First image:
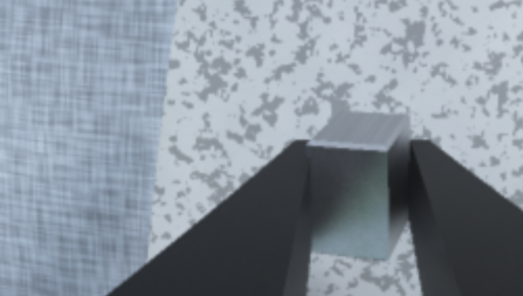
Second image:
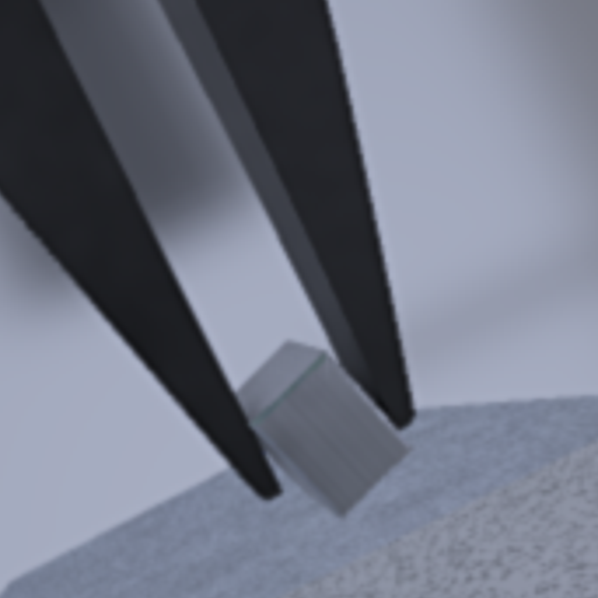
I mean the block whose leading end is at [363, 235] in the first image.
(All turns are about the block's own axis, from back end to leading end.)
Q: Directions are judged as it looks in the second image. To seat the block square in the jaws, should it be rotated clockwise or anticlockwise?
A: Clockwise

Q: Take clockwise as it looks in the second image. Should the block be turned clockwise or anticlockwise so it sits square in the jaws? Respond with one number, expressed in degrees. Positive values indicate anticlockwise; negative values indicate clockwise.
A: -17

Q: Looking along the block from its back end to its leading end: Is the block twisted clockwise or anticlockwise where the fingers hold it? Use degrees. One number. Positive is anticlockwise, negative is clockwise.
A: -17

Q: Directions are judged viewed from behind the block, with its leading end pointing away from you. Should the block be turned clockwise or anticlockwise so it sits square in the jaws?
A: Anticlockwise

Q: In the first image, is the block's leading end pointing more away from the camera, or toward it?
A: Away
